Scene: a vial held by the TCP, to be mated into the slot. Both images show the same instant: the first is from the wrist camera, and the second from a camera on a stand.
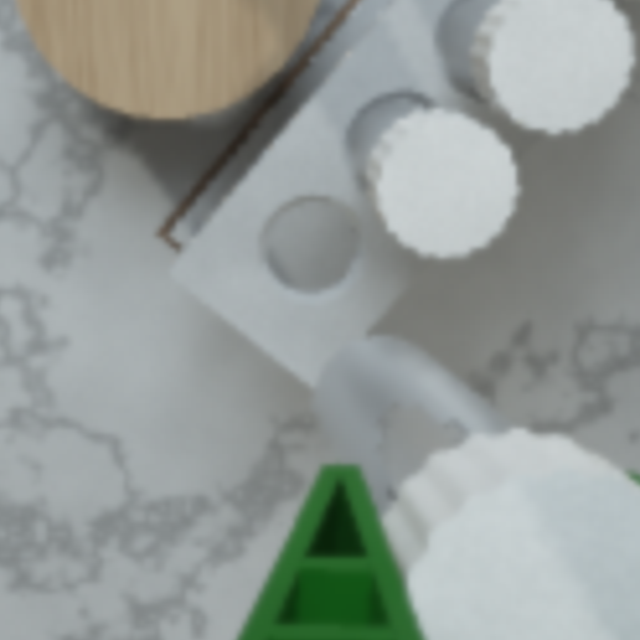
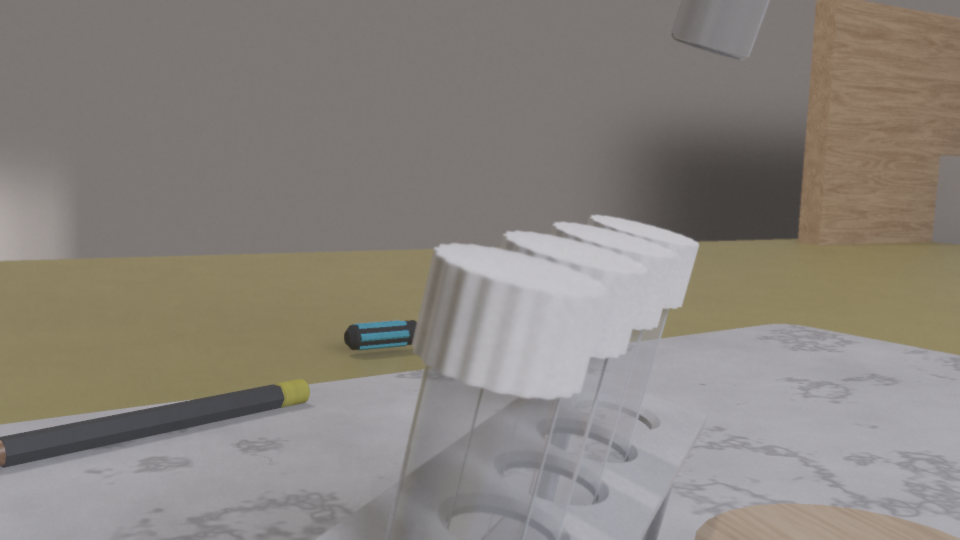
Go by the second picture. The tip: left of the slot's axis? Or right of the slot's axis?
left
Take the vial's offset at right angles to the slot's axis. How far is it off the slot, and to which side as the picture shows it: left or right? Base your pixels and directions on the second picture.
1.6 mm to the left
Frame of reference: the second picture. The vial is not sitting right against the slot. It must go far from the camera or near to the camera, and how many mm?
Near to the camera, by 1.5 mm.
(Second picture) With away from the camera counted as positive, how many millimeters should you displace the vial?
-1.5 mm
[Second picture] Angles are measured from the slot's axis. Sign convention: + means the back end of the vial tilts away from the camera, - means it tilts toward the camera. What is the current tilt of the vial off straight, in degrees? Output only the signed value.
-7
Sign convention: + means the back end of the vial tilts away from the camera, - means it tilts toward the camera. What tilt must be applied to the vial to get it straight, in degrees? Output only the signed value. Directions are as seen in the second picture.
+7
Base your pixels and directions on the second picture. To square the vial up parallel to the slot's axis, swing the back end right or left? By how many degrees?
left, 4 degrees
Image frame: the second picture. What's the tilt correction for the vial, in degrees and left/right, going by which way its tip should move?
4° right
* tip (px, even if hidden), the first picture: [378, 400]
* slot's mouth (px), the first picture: [312, 249]
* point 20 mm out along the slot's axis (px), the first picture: [323, 272]
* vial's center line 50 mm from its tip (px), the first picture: [456, 496]
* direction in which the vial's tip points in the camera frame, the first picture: [0.00, -0.15, 0.99]
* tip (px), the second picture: [707, 49]
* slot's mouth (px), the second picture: [614, 410]
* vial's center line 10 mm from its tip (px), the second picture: [723, 5]
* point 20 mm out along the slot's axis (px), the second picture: [636, 332]
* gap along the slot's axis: 87.1 mm
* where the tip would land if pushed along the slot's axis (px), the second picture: [609, 406]
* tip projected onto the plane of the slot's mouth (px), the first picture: [315, 259]
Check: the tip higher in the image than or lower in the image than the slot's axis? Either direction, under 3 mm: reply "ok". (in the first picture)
ok
